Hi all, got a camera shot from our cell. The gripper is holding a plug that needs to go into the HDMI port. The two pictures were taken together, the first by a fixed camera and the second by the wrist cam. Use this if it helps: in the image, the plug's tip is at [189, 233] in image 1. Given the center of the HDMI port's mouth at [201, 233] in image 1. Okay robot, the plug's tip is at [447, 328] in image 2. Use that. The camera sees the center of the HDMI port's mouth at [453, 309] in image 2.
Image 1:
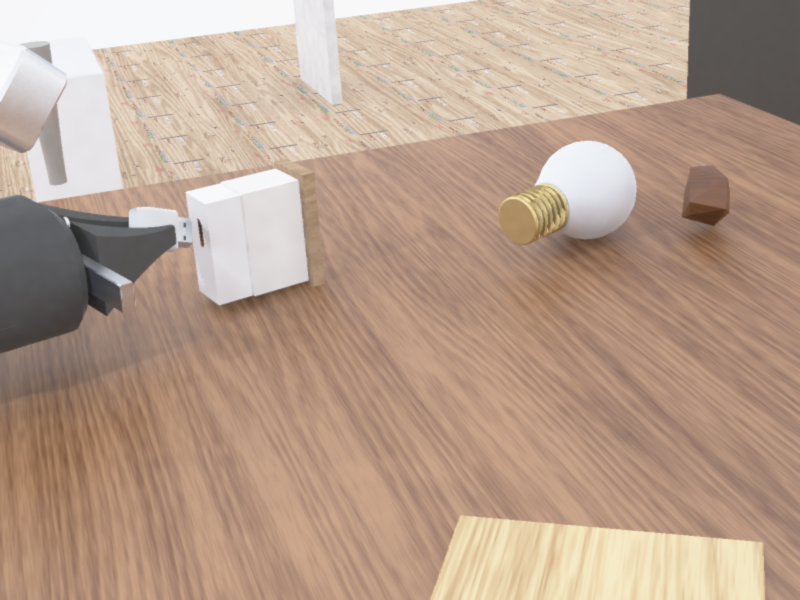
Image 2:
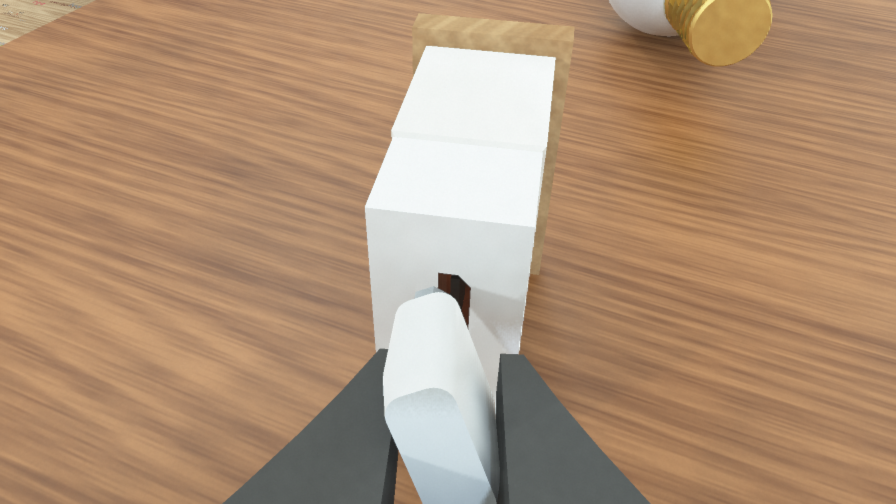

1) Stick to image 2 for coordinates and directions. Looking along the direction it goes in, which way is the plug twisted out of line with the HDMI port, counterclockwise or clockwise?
It's twisted 22.7° counterclockwise out of line.
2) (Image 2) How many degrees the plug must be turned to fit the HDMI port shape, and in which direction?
22.7° clockwise
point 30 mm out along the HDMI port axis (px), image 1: [141, 249]
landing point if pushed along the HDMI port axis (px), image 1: [200, 230]
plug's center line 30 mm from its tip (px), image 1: [134, 226]
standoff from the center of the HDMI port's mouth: 5.6 mm
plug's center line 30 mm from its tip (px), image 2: [442, 457]
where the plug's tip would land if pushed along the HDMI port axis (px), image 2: [453, 301]
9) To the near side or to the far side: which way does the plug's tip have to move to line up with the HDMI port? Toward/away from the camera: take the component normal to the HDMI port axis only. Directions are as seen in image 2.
far side
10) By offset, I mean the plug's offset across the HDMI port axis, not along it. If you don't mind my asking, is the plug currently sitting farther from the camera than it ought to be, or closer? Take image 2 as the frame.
closer
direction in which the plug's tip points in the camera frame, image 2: [0.01, -0.34, 0.94]
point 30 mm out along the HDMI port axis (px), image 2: [415, 489]
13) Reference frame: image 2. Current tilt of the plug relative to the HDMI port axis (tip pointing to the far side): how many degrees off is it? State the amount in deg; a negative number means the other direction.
22.8
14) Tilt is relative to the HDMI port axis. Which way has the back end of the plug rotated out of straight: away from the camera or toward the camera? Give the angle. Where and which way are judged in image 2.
Toward the camera, 22.8°
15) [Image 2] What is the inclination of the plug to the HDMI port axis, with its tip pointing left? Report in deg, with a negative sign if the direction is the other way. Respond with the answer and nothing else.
4.4
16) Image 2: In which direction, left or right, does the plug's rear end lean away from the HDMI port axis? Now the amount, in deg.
right, 4.4 degrees
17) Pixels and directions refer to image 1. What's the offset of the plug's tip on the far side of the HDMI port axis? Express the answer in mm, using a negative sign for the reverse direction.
-0.5
